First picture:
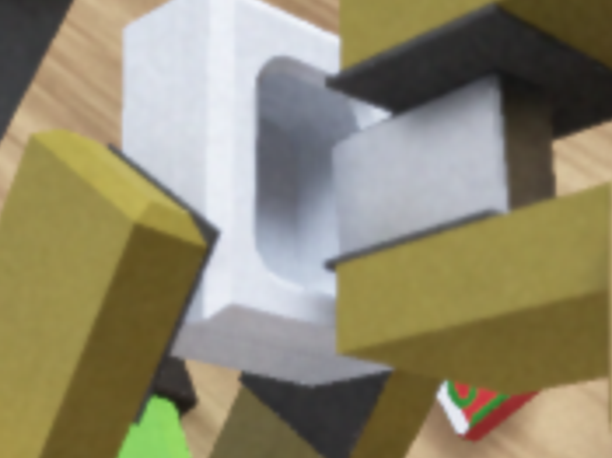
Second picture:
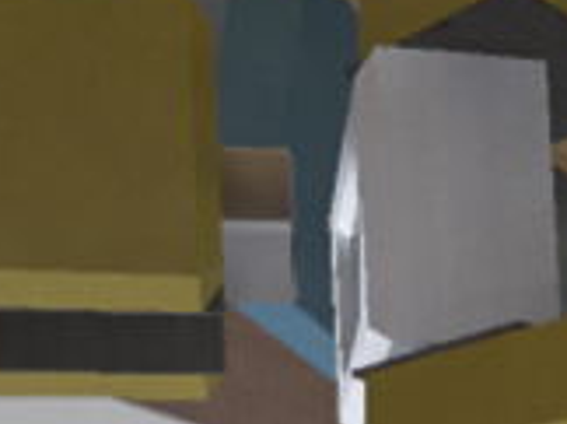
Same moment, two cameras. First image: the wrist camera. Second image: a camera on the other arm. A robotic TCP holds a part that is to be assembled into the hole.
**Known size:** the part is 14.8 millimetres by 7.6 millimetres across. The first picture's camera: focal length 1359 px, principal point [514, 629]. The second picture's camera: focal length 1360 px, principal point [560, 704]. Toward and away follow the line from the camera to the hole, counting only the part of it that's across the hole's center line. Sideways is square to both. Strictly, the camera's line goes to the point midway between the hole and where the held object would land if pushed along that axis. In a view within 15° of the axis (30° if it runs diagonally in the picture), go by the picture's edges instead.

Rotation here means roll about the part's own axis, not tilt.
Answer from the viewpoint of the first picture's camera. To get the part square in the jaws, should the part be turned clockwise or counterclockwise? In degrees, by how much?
4 degrees clockwise

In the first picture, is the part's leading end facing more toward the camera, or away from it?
Away
